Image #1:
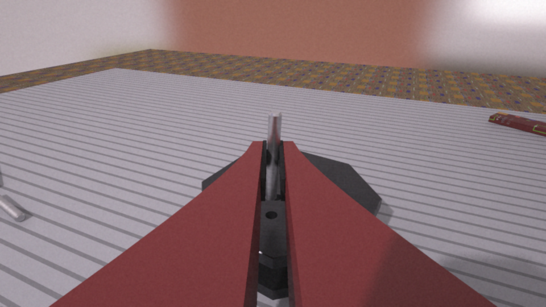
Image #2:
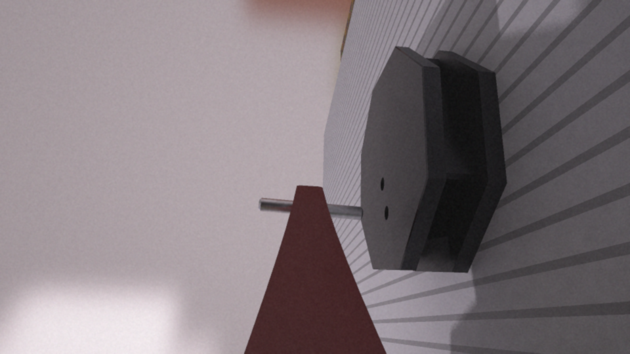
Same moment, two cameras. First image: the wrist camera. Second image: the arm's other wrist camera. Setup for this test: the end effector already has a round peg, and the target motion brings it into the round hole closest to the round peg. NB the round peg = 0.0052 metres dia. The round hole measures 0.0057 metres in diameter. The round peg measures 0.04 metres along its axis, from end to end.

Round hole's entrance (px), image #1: (271, 215)
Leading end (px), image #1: (270, 198)
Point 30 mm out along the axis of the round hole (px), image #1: (271, 157)
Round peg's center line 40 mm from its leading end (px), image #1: (275, 112)
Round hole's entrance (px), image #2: (386, 212)
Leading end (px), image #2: (362, 213)
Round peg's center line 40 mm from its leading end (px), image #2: (259, 204)
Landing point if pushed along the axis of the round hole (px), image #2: (386, 214)
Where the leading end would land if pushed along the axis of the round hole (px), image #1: (270, 216)
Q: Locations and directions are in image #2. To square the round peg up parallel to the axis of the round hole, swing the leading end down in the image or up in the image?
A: Up
